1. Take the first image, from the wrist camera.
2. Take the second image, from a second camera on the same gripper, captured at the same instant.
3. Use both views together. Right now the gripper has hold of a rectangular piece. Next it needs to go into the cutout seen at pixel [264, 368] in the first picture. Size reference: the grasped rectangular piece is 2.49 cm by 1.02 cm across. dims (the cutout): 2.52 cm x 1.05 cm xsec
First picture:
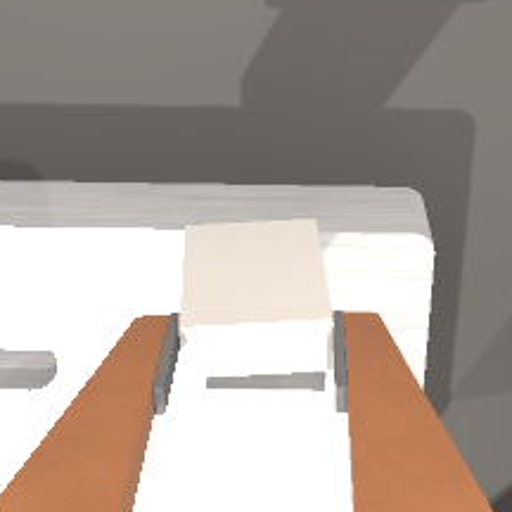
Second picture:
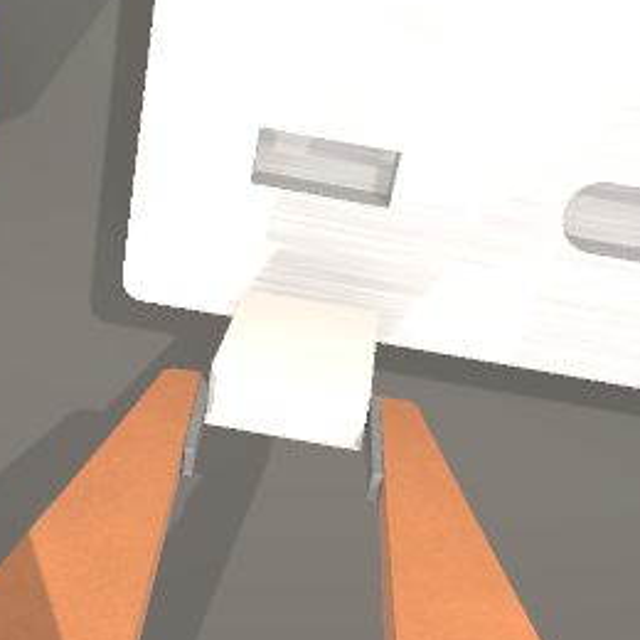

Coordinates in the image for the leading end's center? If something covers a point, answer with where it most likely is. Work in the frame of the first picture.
[251, 242]
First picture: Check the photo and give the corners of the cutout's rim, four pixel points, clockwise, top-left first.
[203, 345], [326, 348], [324, 390], [205, 388]
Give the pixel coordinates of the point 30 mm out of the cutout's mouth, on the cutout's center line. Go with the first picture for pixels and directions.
[258, 460]
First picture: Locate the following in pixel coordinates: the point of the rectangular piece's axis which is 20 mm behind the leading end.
[254, 297]
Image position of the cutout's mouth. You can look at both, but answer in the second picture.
[325, 168]
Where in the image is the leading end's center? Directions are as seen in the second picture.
[308, 323]
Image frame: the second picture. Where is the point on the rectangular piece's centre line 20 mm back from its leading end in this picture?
[297, 366]
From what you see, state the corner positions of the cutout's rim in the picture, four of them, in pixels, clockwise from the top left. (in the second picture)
[259, 126], [401, 152], [388, 208], [250, 183]
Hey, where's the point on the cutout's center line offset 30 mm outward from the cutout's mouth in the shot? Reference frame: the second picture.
[322, 225]
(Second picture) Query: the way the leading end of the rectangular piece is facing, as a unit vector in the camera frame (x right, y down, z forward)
[0.10, -0.36, 0.93]
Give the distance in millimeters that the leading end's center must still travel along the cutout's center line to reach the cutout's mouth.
1.2 mm
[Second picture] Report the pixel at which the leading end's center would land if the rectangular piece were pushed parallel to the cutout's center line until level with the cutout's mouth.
[309, 320]
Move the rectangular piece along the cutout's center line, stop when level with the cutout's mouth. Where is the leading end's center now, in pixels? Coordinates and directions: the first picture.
[252, 239]
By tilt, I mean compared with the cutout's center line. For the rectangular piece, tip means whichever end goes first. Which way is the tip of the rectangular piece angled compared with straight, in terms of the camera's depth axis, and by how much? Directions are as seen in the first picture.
Toward the camera, 2°
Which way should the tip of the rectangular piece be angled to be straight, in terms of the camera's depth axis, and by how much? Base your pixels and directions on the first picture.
Away from the camera, 2°
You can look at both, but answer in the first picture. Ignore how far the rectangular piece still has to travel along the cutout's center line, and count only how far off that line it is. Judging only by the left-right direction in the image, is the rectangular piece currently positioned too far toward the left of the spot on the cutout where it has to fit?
Yes
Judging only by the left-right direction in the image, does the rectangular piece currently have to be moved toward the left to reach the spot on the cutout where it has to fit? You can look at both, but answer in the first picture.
No
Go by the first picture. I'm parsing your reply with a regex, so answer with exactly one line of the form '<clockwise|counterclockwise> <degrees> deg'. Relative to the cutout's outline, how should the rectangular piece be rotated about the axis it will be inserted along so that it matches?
clockwise 2 deg
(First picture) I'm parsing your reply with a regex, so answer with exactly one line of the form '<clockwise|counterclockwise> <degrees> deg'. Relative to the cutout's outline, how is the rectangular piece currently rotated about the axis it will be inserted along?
counterclockwise 2 deg
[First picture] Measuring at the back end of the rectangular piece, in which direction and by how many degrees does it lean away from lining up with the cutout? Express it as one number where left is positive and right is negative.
-5°
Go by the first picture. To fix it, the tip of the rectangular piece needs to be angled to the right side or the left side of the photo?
It needs to be angled to the right side.
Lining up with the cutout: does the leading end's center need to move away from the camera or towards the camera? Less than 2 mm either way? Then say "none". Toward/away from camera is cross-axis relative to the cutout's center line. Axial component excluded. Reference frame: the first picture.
away
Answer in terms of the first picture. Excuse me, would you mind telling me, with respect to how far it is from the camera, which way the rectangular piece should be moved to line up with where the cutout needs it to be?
Farther from the camera
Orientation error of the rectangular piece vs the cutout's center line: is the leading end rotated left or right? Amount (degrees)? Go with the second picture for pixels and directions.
4° right
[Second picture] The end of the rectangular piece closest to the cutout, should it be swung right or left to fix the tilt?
It should be swung left.
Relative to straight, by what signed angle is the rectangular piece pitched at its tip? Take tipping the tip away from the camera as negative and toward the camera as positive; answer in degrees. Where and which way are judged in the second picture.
-3°
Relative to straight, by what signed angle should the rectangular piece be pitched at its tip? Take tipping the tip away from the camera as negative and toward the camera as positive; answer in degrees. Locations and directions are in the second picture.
+3°
